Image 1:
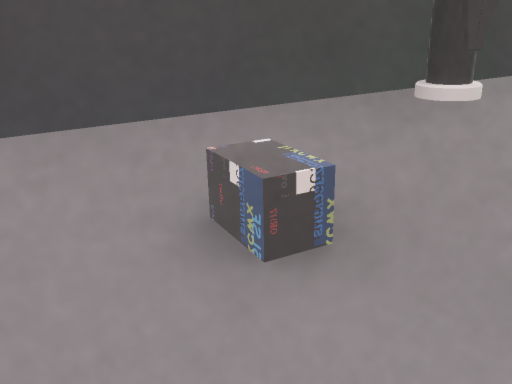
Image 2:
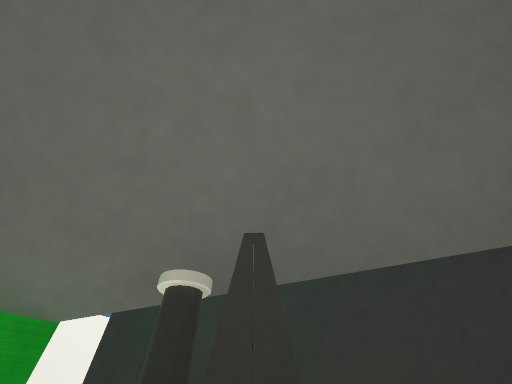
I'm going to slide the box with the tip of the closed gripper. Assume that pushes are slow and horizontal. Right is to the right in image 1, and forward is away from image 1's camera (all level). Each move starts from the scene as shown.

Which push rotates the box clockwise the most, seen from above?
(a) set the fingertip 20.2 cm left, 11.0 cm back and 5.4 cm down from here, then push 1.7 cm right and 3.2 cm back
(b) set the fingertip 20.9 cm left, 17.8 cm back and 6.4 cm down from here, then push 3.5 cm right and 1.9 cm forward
(b)

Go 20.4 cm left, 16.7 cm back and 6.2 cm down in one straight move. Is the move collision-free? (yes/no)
no

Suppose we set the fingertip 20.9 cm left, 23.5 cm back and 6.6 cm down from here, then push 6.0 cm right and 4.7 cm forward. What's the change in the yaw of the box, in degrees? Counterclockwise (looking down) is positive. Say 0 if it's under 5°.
31
